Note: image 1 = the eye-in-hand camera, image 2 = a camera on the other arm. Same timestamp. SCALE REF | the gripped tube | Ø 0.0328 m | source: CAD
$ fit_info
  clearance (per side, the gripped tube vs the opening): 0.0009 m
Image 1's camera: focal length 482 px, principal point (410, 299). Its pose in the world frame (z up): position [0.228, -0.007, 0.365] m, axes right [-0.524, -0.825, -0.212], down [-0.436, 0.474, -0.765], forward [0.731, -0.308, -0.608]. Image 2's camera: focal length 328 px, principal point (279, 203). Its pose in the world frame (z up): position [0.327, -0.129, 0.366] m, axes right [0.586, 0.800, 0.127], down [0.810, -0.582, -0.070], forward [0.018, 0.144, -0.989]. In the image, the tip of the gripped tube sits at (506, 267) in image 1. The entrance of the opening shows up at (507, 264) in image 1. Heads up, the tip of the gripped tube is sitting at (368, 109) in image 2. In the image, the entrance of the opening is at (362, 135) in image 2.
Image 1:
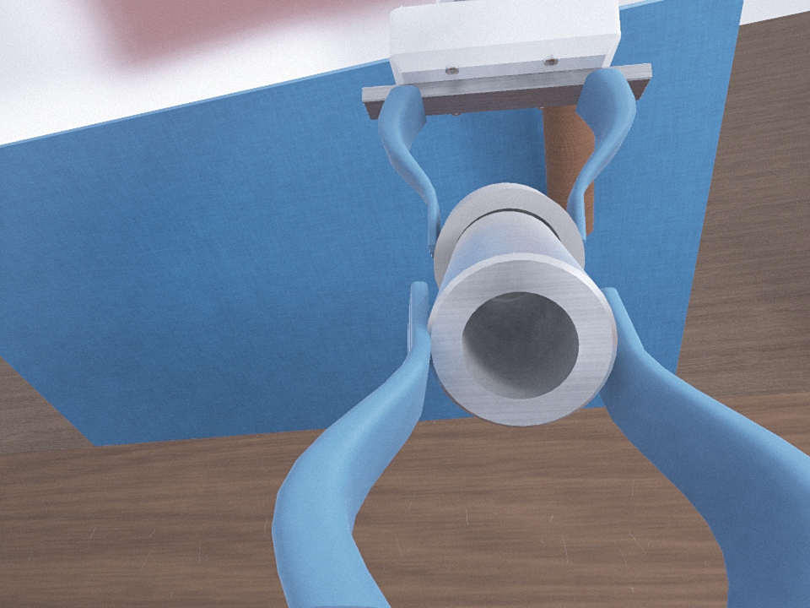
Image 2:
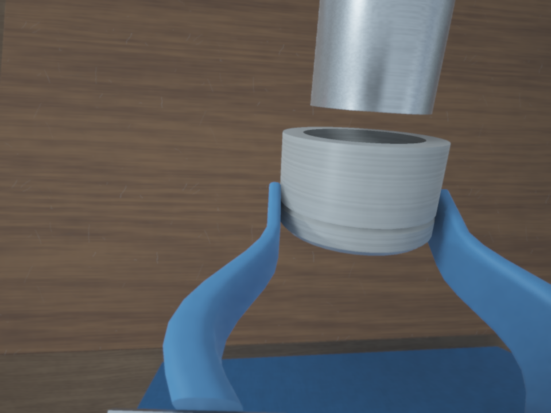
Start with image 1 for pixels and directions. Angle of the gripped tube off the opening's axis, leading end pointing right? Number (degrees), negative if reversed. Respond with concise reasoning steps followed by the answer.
Leading end at (506, 267)
50 mm back along its center line: (515, 322)
If it were straight, that would be at (519, 324)
The difference has a component of 5.0 px left
At about 5.13 px/mm, that's 5.0 / 5.13 = 1.0 mm
Its back end leans asin(1.0 / 50) = 1° that way, so its leading end points right
=> 1
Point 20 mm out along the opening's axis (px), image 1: (511, 280)
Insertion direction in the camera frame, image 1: [0.14, -0.29, 0.95]
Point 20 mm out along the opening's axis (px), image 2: (371, 60)
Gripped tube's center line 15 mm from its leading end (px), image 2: (377, 50)
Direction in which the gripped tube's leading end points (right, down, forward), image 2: [-0.06, 0.95, 0.32]
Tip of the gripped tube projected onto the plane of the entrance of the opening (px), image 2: (365, 135)
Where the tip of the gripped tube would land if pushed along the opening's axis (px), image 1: (505, 261)
